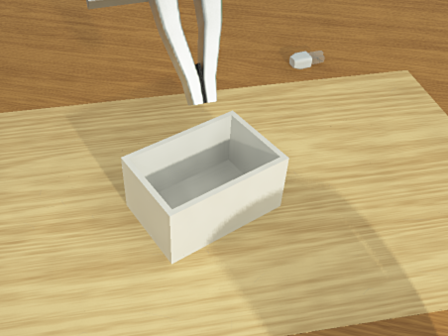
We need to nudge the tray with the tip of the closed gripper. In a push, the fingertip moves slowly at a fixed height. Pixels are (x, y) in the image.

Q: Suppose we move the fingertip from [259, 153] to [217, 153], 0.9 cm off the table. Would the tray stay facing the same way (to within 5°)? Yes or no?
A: No
